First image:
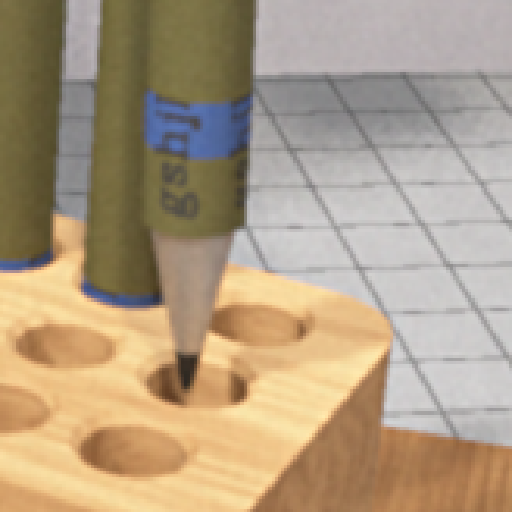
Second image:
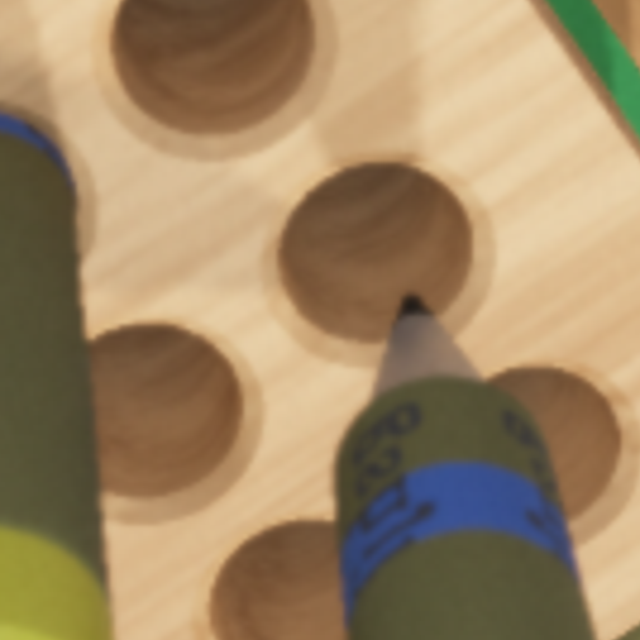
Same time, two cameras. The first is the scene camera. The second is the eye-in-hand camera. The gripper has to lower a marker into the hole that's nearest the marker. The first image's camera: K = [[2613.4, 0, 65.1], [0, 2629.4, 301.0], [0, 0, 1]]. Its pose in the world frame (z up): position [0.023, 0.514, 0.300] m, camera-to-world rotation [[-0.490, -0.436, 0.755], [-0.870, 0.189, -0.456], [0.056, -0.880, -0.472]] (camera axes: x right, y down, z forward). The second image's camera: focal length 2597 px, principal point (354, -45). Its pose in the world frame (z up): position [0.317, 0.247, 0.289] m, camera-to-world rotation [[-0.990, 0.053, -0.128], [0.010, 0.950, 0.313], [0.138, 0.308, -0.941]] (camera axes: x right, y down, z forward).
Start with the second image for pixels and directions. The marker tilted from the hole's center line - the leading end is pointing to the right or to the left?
Right
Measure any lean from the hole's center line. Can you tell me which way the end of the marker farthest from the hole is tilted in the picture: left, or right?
Left
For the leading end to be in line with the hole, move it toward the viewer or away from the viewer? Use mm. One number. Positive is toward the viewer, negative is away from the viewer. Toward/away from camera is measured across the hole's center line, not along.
4
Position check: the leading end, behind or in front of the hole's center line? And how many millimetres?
4 mm behind
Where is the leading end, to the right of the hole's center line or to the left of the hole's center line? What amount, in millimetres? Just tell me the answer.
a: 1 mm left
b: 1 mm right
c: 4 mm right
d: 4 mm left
b
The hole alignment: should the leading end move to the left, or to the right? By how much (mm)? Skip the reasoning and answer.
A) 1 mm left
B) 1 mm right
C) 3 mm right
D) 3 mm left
A
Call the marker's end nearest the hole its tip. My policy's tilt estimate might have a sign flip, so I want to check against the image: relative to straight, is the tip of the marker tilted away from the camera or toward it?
The tip is tilted away from the camera.
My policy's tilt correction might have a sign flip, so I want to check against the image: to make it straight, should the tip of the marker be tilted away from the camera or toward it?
The tip should be tilted toward the camera.
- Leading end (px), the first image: (186, 389)
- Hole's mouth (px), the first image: (198, 378)
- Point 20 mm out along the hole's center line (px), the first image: (209, 253)
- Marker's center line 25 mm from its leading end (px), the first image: (193, 225)
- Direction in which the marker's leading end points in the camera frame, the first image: [-0.02, 0.91, 0.40]
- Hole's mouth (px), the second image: (379, 261)
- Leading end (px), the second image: (411, 302)
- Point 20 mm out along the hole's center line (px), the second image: (422, 386)
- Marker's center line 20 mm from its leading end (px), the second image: (433, 430)
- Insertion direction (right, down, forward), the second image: [-0.14, -0.31, 0.94]
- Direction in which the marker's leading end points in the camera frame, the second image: [-0.05, -0.31, 0.95]
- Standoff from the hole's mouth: 0 mm
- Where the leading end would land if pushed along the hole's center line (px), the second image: (410, 301)
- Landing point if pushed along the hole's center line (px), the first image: (186, 390)
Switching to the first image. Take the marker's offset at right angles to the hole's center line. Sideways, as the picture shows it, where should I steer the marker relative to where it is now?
Further right
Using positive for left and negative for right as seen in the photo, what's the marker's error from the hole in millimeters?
+1 mm
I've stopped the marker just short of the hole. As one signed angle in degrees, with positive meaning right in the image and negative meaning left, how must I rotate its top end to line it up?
2°
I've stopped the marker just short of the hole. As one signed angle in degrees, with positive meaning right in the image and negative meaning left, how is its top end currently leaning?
-2°
